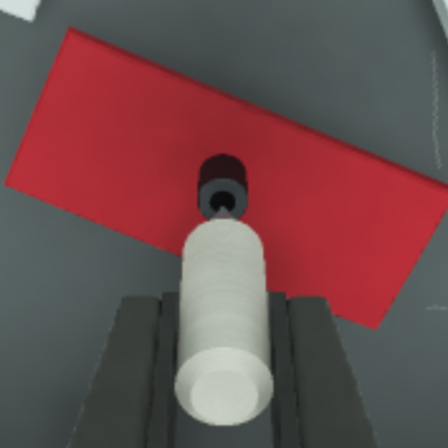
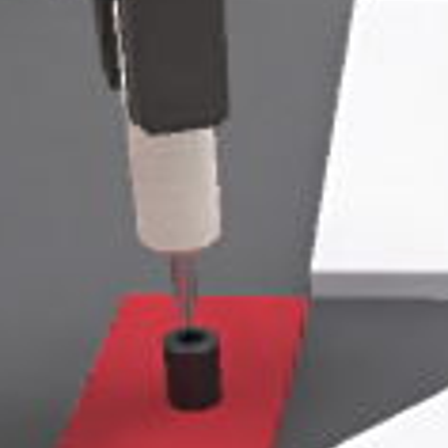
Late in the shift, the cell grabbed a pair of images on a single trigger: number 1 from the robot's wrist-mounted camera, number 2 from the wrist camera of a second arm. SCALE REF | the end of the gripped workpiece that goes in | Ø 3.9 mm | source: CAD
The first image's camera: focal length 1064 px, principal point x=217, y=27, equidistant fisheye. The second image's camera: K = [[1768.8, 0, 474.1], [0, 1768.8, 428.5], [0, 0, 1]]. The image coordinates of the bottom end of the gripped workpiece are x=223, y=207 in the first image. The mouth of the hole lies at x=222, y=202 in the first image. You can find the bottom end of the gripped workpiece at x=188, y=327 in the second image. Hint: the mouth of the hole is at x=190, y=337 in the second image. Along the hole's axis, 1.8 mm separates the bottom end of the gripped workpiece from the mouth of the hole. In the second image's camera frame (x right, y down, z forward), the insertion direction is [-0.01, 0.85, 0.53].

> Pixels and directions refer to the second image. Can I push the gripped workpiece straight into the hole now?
Yes. It's lined up and straight, so push it straight in.
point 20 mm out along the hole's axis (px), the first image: x=222, y=259
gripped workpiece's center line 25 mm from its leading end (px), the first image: x=223, y=282
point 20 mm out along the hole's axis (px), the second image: x=179, y=219
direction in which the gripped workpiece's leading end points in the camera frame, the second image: [-0.01, 0.85, 0.53]
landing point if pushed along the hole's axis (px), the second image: x=189, y=338
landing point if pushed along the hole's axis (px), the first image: x=223, y=203
